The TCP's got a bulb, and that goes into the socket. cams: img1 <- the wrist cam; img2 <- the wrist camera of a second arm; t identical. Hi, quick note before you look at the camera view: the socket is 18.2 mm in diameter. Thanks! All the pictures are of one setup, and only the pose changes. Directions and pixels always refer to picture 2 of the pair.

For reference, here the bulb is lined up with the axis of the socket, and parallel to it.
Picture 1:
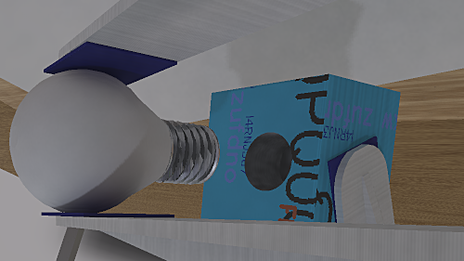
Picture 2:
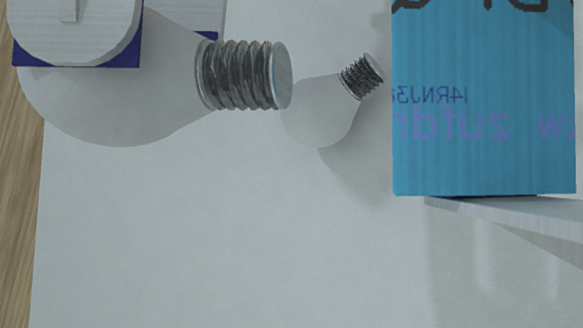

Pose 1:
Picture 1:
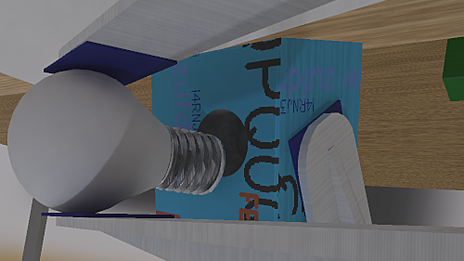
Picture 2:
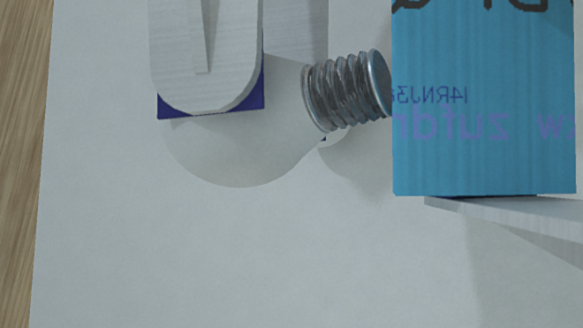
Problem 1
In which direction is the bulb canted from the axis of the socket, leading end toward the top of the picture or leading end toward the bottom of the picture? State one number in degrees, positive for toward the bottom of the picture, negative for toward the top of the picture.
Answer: -14
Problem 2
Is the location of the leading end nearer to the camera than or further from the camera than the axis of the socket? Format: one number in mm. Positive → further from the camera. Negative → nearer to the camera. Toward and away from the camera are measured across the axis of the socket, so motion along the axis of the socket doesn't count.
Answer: -6.2
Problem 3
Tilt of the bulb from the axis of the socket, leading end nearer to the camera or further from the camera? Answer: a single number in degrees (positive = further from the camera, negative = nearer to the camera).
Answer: -11
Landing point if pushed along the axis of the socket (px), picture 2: (395, 82)
